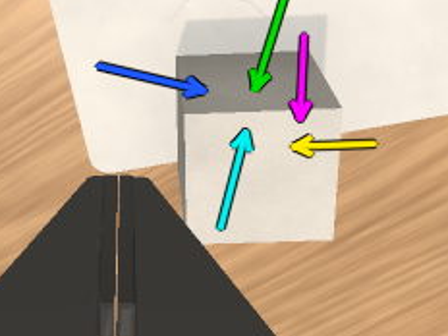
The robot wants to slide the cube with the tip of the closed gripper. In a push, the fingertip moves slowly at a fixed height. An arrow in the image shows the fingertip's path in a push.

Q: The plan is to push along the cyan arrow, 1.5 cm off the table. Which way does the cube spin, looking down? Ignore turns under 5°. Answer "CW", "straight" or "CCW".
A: straight
